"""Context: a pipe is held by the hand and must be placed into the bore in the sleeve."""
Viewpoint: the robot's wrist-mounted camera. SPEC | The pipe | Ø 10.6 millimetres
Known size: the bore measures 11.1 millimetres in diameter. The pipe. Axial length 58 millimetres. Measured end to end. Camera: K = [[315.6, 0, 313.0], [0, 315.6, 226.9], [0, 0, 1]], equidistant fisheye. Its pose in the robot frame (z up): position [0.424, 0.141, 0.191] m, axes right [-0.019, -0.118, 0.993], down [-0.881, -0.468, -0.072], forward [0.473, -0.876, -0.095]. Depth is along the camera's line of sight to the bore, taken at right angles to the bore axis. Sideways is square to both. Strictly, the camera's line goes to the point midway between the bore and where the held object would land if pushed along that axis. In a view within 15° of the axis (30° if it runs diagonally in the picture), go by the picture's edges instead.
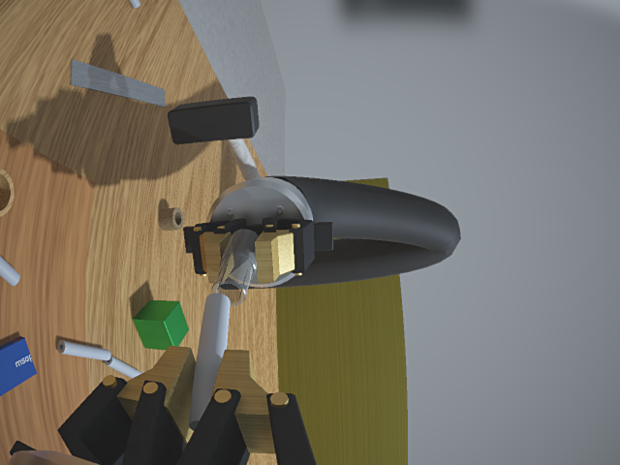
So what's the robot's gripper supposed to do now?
Swing the pipe's rear end 8° to the left, pivoting on its tip. Move the pipe 3 mm to the right and 1 mm away from the viewer. Then guide it straight in.
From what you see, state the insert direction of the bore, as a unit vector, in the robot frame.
[0.81, -0.58, -0.07]
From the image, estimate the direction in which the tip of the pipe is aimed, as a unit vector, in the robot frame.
[0.84, -0.51, -0.19]
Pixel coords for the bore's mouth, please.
x=228, y=293
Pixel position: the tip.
x=217, y=302
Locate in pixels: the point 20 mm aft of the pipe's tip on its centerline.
x=213, y=337
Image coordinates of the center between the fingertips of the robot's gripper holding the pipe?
x=214, y=371
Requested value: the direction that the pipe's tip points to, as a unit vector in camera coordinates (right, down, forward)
[-0.15, -0.49, 0.86]
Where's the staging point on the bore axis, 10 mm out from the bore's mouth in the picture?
x=223, y=308
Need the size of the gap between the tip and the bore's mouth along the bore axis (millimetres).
9 mm
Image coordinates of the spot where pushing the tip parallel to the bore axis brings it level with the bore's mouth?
x=222, y=289
